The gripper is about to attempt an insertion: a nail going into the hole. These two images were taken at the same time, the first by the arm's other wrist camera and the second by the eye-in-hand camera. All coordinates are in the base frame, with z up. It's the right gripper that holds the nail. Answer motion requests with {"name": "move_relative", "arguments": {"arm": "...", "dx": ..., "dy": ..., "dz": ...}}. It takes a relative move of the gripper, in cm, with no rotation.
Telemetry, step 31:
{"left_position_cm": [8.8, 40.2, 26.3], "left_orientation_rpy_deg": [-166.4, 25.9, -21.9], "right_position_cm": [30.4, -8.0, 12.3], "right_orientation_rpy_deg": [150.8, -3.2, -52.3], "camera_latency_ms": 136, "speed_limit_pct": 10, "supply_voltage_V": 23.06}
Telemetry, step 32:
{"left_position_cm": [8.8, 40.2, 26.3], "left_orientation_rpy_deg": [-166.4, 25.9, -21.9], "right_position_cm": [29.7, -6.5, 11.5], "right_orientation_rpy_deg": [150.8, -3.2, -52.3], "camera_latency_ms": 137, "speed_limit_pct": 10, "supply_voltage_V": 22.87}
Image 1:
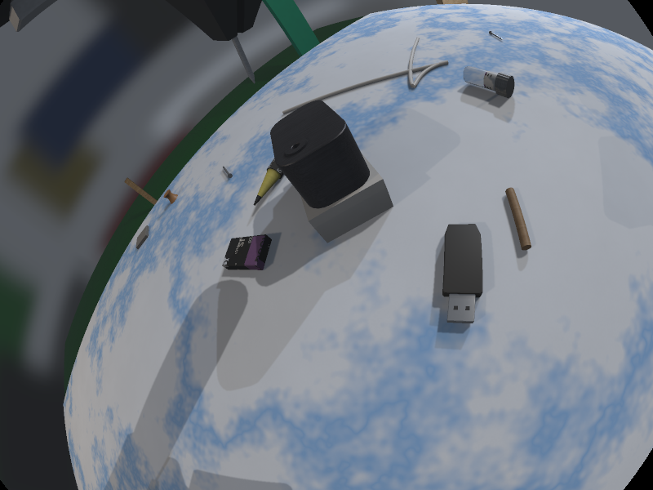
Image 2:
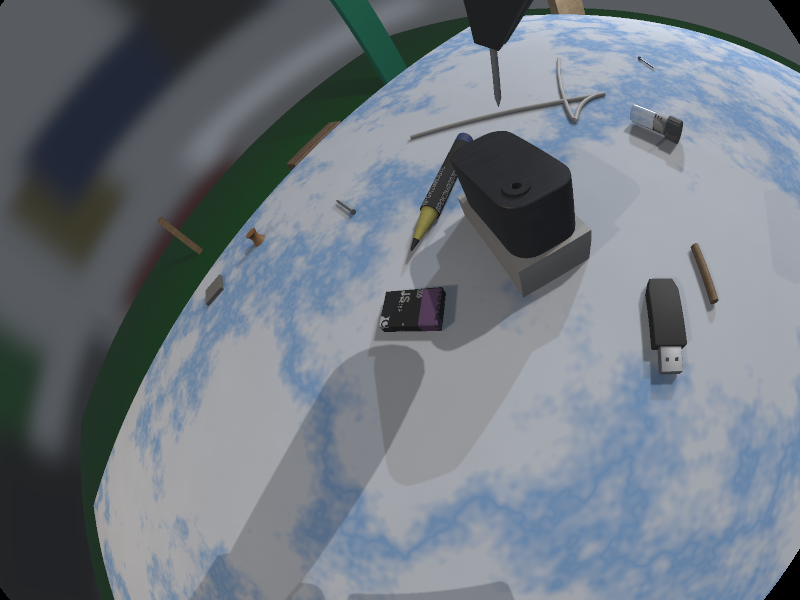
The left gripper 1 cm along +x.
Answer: {"name": "move_relative", "arguments": {"arm": "left", "dx": 1.0, "dy": 0.0, "dz": 0.0}}
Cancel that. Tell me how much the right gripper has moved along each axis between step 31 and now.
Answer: [-0.7, 1.5, -0.8]
